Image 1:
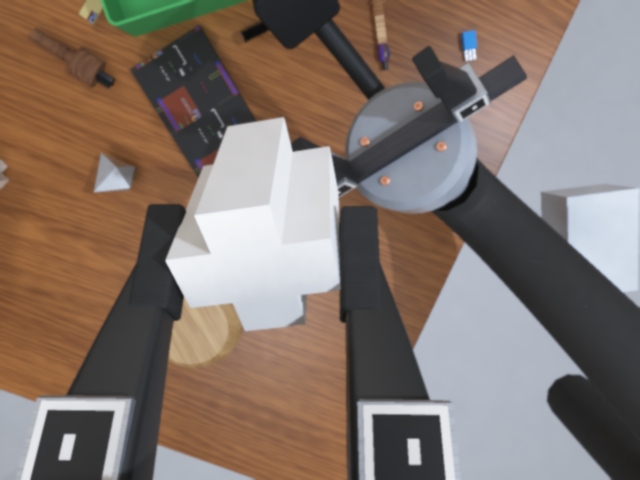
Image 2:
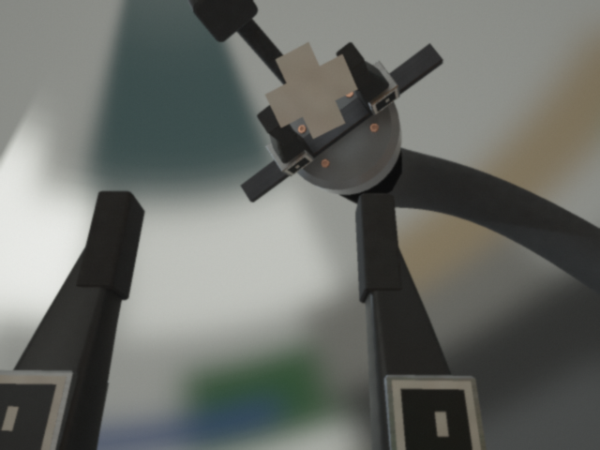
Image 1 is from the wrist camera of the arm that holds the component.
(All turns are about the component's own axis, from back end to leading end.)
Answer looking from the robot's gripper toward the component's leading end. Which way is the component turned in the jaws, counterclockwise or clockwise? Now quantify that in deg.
11° counterclockwise
